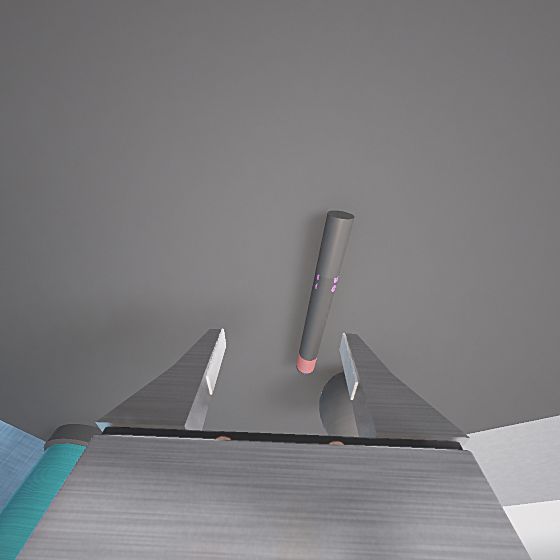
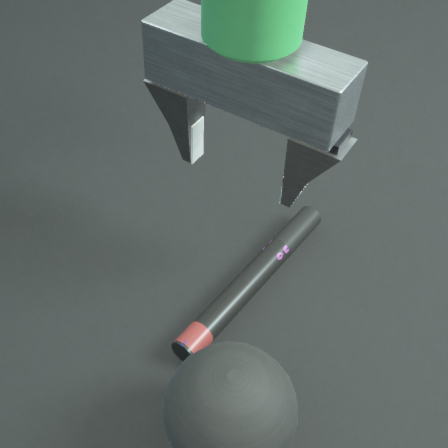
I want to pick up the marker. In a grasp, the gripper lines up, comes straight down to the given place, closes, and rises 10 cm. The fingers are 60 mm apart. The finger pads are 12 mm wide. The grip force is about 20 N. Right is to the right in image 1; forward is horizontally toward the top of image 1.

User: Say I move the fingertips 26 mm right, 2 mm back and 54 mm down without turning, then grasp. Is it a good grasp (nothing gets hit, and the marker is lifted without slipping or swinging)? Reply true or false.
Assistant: true

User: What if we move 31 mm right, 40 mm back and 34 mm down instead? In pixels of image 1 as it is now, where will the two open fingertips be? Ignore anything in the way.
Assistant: (285, 343) and (368, 346)

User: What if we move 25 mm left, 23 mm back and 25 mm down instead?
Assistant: (200, 333) and (291, 336)
